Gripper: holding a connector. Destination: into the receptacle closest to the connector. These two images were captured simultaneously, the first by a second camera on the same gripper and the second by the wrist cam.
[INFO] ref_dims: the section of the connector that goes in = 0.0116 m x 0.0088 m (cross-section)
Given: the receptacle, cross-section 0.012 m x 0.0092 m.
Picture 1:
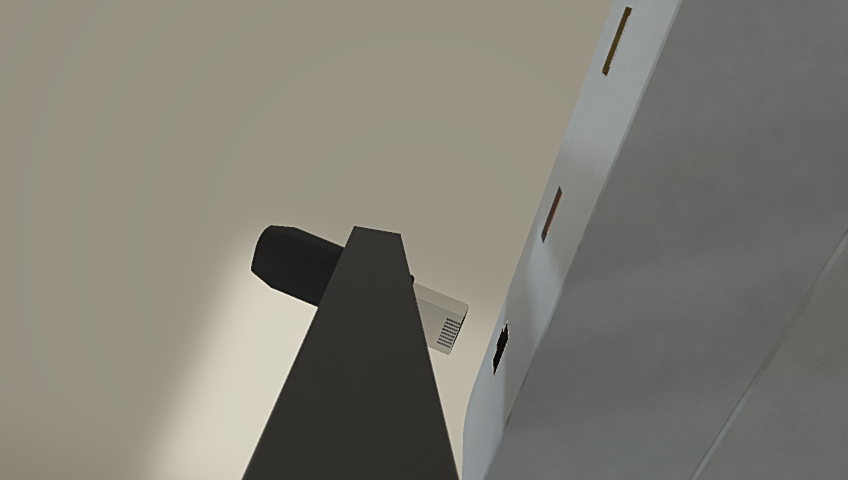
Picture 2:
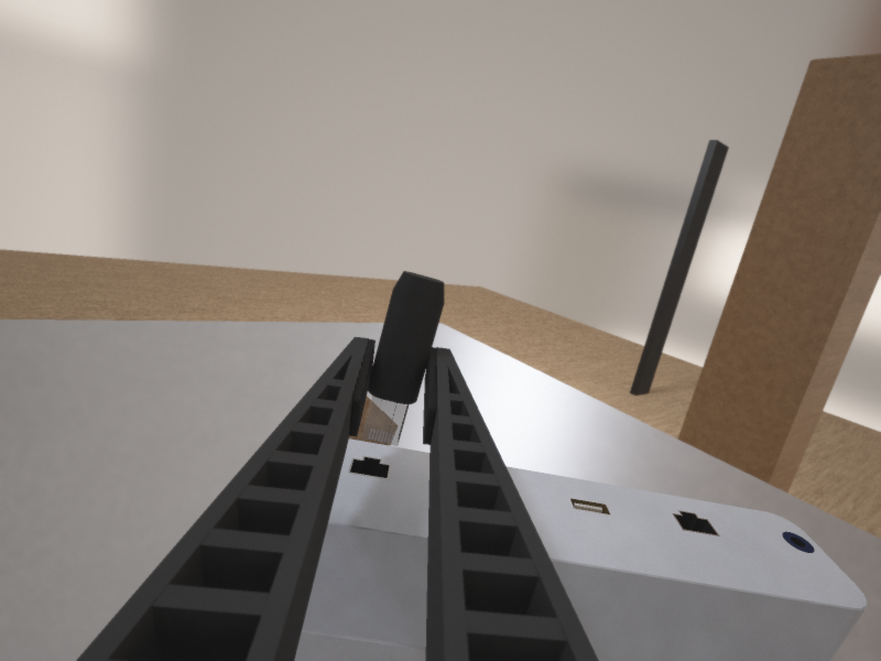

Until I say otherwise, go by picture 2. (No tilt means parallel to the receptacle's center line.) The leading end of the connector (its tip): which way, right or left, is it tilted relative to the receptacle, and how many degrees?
Left, 5°
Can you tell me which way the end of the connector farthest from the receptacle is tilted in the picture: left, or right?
Right
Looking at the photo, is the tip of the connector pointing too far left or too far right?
It's pointing too far left.
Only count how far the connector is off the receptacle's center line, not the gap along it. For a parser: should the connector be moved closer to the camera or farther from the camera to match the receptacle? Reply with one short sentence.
It should be moved closer to the camera.
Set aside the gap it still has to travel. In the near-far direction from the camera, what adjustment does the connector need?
Move it nearer the camera.
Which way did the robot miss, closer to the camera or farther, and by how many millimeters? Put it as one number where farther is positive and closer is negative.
+1.6 mm
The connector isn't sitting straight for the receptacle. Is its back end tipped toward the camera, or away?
Away
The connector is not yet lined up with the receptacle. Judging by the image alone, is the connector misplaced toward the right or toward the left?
Toward the right
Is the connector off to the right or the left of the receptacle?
It's off to the right.
